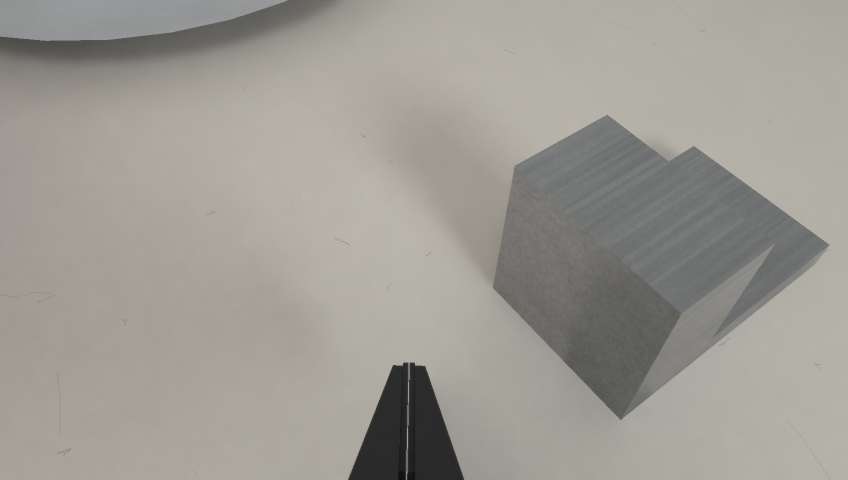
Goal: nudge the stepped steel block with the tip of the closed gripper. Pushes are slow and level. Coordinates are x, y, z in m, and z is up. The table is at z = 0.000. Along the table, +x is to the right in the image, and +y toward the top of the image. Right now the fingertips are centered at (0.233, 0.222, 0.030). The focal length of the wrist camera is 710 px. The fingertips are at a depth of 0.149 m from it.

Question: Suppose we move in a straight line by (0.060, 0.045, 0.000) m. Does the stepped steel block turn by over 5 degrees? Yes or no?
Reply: No

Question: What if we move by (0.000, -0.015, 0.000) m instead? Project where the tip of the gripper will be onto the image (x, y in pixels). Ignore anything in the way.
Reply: (407, 466)

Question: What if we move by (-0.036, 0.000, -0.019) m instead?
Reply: (252, 432)
